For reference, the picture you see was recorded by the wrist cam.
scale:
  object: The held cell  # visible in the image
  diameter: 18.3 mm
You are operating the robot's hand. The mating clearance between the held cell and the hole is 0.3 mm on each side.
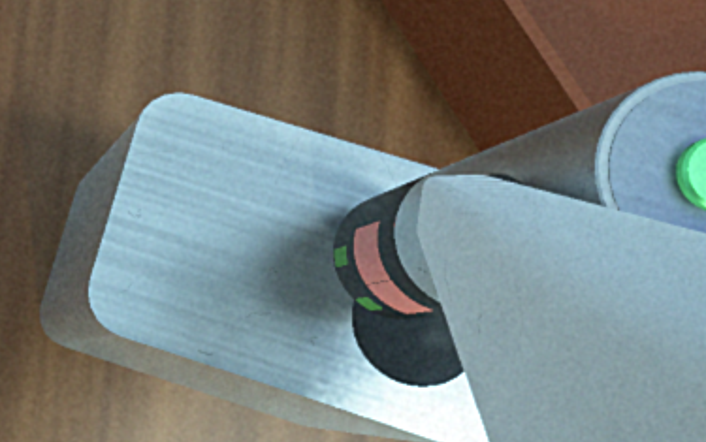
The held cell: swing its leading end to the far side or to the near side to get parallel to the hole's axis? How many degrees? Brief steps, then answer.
If it were straight, the held cell would be seen about 25° from end-on
It's seen about 22° from end-on
Its tail end leans 25 - 22 = 3° to the near side, so its leading end points to the far side
Final answer: near side, 3°
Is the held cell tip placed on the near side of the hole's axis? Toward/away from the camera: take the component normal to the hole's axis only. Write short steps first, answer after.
Leading end at (397, 256), hole at (417, 322)
Gap along the axis ≈ 4.5 mm
Pushed straight in, it lands at (384, 259)
Its miss has a component of 17.1 px to the near side
Scale that way ≈ 6.84 px/mm
Offset = 17.1 / 6.84 = 2.5 mm
Final answer: yes
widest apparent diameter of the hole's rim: 136 px
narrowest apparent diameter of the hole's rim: 124 px
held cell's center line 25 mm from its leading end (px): (481, 235)
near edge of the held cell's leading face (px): (333, 267)
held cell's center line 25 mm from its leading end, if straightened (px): (493, 233)
